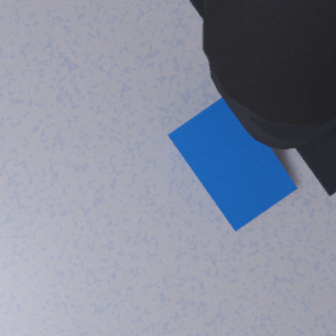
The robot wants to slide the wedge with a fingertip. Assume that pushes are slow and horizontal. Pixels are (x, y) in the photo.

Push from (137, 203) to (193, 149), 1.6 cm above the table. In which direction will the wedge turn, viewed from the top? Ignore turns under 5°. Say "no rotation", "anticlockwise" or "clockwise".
clockwise
